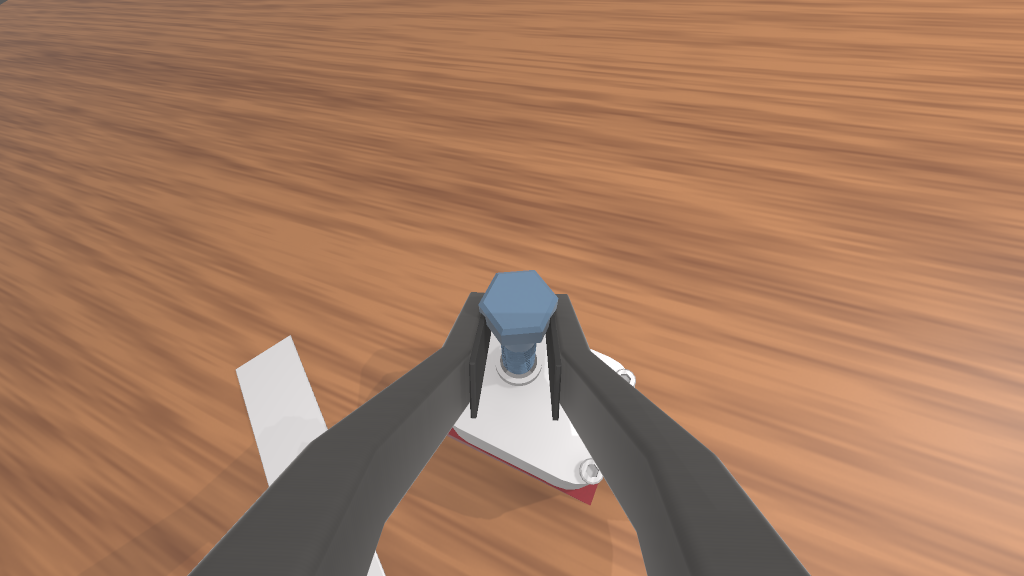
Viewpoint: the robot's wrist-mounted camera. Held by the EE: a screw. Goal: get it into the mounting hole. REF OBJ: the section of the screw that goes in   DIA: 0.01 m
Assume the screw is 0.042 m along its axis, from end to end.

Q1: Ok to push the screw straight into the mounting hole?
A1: Yes. It's lined up and straight, so slide it straight in.
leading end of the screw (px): [518, 359]
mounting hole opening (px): [518, 360]
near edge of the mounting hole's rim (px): [518, 378]
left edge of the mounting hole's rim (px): [500, 360]
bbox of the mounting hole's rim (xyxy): [500, 342, 537, 378]
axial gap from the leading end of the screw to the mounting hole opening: 1.3 mm
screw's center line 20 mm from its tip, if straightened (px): [518, 335]
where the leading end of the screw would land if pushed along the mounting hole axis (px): [518, 360]
